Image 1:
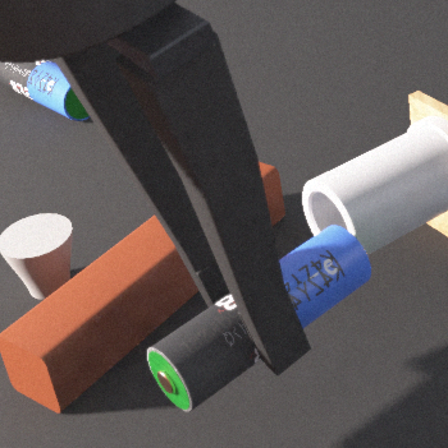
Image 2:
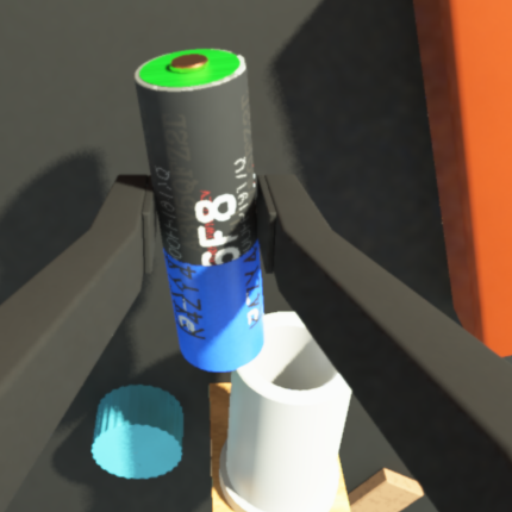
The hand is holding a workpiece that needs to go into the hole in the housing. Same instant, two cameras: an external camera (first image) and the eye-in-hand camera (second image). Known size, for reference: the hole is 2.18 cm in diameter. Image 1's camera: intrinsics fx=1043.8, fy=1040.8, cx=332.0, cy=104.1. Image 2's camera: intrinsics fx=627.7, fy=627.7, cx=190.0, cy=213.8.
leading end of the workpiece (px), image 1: (348, 253)
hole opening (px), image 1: (328, 223)
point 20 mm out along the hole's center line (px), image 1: (278, 249)
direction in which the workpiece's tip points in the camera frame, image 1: [0.73, -0.43, 0.54]
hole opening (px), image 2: (293, 353)
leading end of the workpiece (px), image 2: (222, 340)
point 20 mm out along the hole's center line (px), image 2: (301, 294)
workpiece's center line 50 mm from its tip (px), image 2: (200, 161)
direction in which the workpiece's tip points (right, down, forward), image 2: [0.11, 0.83, 0.54]
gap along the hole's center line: 5.3 mm
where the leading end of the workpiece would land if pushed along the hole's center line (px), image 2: (221, 355)
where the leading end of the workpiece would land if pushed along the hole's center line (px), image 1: (361, 246)
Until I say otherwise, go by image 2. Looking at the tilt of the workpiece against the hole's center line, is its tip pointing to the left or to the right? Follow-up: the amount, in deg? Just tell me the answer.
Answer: right, 7 degrees
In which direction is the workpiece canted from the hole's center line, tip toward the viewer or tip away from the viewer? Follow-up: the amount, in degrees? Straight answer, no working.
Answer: toward, 1 degree
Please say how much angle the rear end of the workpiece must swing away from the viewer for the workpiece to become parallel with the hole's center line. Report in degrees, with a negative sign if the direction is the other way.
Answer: -1
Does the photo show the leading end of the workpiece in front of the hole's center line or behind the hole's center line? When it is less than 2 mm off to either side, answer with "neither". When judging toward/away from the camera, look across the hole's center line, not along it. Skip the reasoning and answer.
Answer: in front
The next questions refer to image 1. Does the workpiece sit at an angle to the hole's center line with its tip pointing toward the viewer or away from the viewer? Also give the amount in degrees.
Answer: away, 4 degrees
